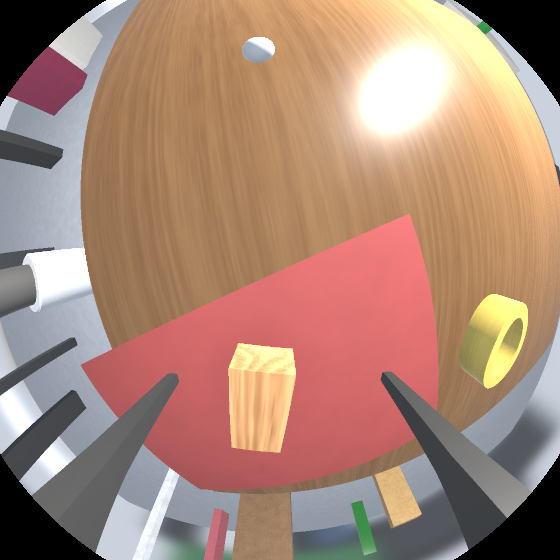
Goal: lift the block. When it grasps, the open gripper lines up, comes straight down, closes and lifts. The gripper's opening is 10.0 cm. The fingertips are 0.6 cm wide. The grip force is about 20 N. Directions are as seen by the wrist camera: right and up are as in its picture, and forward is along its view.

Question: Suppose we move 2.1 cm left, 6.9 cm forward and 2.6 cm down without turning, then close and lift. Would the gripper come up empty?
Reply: No.

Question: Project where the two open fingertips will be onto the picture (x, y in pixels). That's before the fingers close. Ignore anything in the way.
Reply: (196, 367) and (316, 370)
